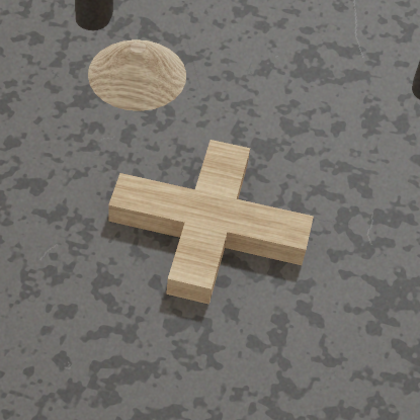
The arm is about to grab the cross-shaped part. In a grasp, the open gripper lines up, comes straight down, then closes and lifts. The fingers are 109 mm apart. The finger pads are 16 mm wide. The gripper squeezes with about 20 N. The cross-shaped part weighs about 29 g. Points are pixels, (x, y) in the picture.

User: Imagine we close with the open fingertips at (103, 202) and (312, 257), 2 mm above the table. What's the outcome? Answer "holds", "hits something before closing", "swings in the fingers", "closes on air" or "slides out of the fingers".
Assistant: holds
